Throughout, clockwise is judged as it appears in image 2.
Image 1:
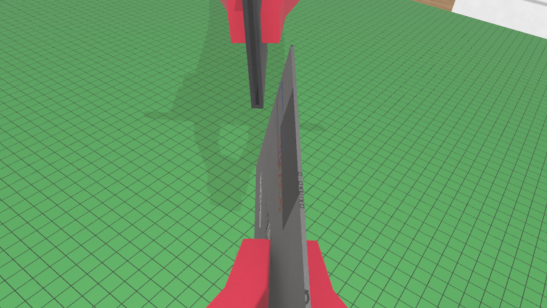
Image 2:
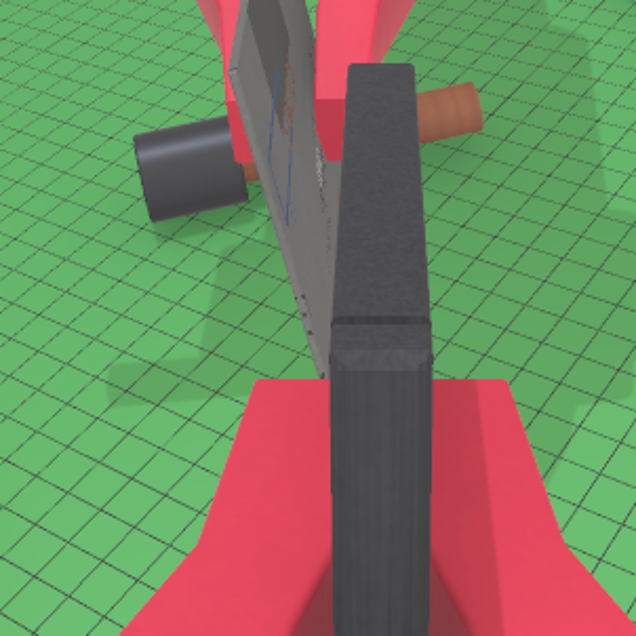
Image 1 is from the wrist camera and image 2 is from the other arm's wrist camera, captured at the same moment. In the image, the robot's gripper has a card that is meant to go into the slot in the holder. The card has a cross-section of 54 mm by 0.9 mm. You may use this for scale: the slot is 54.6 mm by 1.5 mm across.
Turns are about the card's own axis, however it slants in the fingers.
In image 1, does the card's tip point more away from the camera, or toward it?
Away
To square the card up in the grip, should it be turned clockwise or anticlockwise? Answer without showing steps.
Clockwise
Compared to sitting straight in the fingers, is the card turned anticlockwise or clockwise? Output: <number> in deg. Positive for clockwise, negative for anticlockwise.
-12
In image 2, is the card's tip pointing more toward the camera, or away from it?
Toward
